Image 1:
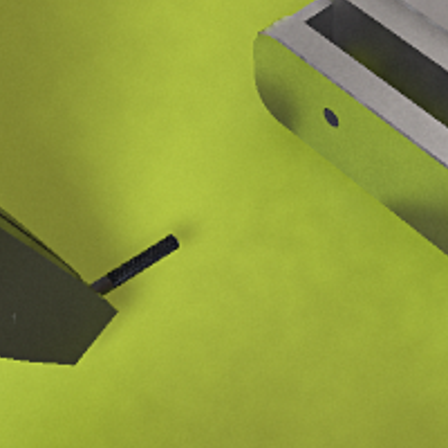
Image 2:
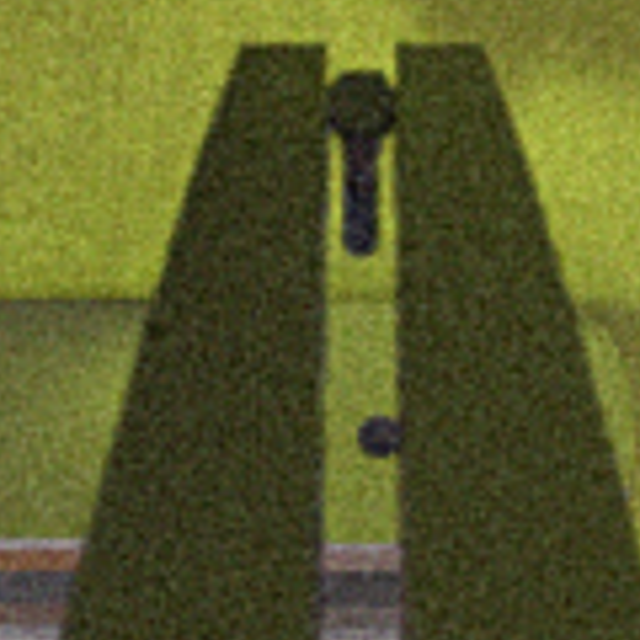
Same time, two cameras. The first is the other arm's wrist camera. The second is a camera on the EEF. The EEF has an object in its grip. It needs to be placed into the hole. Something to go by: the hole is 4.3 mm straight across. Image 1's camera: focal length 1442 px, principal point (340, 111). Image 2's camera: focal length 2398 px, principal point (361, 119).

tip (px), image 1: (174, 241)
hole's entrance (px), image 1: (331, 117)
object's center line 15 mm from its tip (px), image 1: (106, 283)
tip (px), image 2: (361, 240)
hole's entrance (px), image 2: (380, 436)
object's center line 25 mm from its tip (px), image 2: (361, 113)
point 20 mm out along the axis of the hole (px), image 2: (385, 348)
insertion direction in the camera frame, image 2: [-0.02, 0.48, 0.88]
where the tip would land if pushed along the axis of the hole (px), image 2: (354, 436)
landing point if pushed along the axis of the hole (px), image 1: (339, 124)
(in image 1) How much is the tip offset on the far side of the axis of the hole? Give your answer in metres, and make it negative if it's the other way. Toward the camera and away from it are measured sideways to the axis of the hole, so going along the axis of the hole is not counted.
-0.0013
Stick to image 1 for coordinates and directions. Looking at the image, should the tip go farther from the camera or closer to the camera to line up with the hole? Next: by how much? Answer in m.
farther, 0.0013 m
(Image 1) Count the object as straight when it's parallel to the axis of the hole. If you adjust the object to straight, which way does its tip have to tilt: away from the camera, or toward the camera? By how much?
Toward the camera, 6 degrees
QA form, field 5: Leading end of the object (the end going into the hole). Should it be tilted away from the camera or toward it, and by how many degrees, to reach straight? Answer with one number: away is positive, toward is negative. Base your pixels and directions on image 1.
-6°
